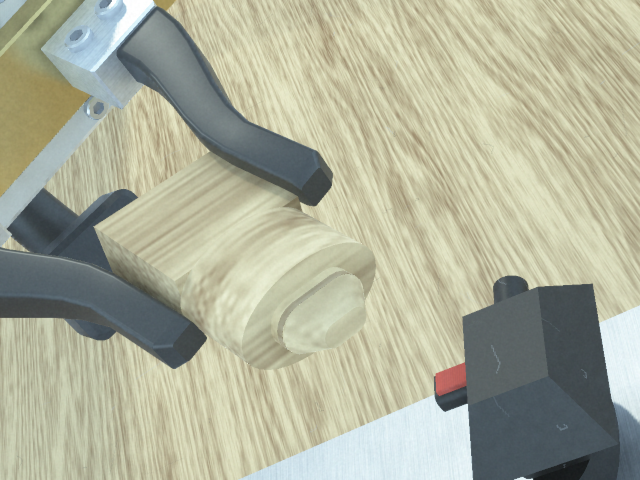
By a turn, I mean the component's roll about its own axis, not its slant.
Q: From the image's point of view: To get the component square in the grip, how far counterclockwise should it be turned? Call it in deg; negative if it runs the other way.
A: 18

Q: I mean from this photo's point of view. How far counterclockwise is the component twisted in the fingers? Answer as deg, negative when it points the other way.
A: -18

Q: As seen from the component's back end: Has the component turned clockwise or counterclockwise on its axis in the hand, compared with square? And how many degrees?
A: 18 degrees counterclockwise

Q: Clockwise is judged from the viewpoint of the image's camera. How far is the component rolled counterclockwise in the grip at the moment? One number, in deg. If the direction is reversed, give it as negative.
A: -18
